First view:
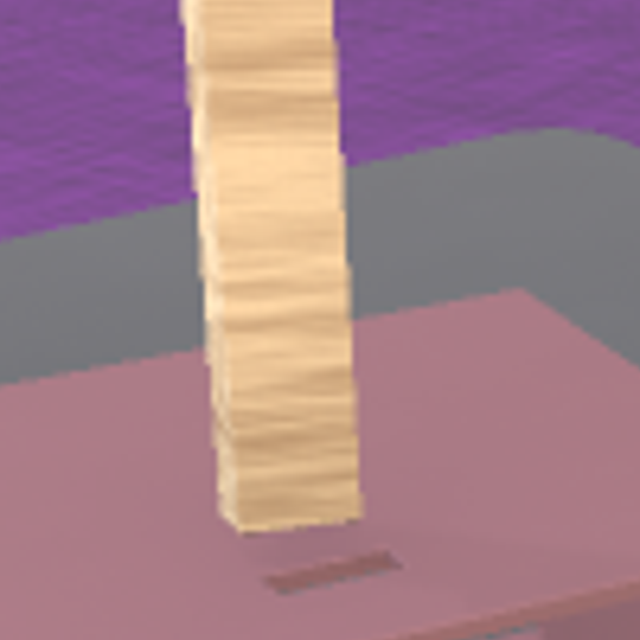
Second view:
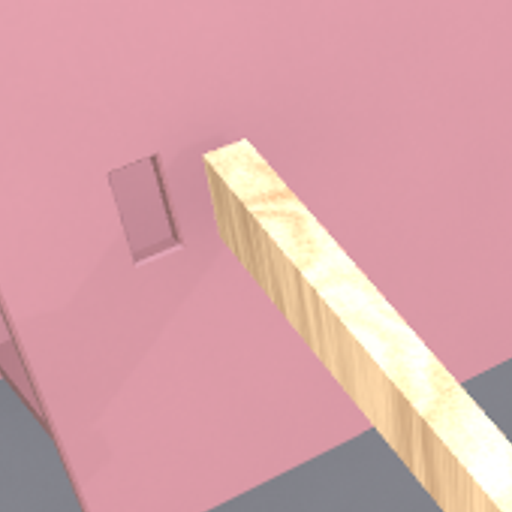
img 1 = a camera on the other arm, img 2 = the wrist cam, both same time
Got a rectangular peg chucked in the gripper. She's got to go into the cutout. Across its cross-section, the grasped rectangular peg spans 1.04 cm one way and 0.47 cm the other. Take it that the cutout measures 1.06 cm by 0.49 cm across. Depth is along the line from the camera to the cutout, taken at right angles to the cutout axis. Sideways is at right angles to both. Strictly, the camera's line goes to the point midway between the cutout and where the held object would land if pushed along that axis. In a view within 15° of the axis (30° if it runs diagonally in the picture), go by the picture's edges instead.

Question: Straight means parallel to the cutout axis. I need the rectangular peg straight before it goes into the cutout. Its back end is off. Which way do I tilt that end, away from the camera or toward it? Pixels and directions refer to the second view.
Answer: Toward the camera.

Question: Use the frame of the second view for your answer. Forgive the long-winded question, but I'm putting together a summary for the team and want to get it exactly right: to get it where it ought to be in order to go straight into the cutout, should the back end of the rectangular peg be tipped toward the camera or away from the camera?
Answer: Toward

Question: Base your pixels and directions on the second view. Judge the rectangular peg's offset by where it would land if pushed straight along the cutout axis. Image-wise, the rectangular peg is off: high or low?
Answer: High

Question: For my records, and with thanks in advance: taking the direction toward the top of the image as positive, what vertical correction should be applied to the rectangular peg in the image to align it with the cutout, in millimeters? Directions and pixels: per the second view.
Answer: -7.6 mm

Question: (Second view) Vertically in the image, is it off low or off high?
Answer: High

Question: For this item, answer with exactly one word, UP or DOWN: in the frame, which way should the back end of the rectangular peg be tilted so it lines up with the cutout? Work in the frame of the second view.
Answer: UP

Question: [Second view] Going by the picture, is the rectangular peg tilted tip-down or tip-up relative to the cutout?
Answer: tip-up

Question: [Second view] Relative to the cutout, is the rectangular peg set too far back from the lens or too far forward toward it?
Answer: Too far back from the lens, 3.3 mm.

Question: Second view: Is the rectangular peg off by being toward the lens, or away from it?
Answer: Away from the lens, 3.3 mm.
